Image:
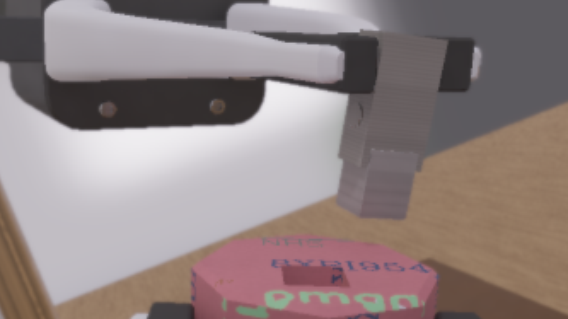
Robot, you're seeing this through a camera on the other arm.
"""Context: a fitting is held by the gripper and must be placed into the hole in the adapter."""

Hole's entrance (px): [314, 275]
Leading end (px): [369, 212]
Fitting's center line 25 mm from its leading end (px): [398, 61]
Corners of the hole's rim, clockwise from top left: [280, 264], [342, 266], [350, 287], [284, 285]
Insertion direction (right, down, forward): [-0.02, 0.96, 0.27]
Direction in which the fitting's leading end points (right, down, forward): [-0.13, 0.96, 0.26]
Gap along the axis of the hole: 4.7 mm
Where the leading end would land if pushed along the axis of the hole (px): [367, 239]
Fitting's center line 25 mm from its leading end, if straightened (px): [381, 59]

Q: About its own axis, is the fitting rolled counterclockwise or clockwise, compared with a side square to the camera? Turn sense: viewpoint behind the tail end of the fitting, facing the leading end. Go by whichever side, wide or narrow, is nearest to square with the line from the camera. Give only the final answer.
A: Counterclockwise

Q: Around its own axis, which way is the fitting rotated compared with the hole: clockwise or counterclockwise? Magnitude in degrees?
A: Counterclockwise, 20 degrees

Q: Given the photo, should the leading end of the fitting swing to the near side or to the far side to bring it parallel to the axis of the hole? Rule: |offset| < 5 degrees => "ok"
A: ok

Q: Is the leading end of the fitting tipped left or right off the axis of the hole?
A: Left

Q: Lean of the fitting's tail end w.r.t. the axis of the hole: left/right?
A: Right

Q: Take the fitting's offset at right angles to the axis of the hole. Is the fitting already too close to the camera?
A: No
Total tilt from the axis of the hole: 6 degrees
